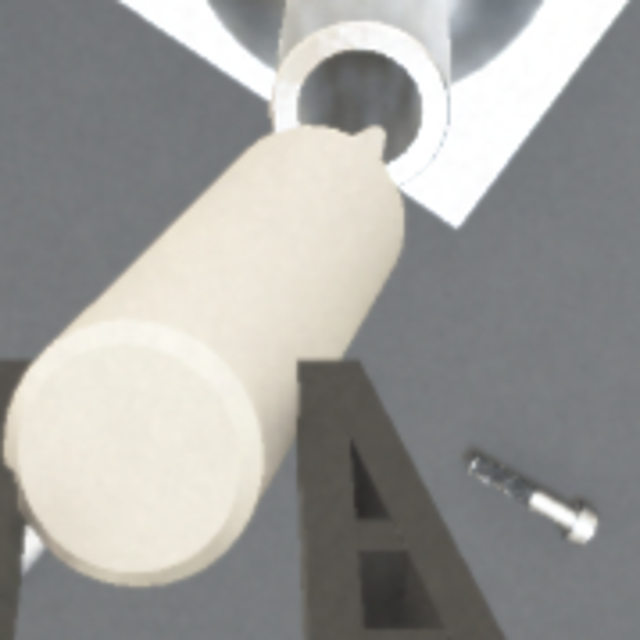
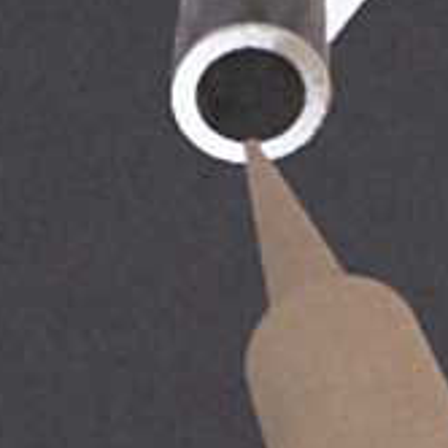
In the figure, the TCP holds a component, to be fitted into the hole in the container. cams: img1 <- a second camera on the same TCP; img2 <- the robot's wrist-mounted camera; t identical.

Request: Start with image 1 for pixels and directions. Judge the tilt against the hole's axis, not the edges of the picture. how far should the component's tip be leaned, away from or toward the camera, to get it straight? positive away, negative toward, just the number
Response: -10.4°

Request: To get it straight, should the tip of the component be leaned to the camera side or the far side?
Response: Lean it 10.4° to the camera side.

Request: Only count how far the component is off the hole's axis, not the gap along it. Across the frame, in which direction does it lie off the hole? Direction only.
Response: right

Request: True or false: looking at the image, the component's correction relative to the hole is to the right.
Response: False
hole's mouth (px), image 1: [360, 110]
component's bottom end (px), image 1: [376, 135]
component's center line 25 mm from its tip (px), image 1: [336, 187]
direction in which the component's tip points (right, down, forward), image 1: [0.17, 0.02, 0.98]
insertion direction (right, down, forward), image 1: [0.07, -0.17, 0.98]
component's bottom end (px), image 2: [251, 146]
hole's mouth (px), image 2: [250, 96]
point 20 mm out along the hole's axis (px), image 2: [245, 207]
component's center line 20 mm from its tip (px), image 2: [289, 243]
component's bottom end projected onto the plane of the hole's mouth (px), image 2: [252, 109]
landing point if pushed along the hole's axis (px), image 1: [377, 107]

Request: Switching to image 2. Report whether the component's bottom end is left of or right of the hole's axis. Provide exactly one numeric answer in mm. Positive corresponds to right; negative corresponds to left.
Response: +0.3
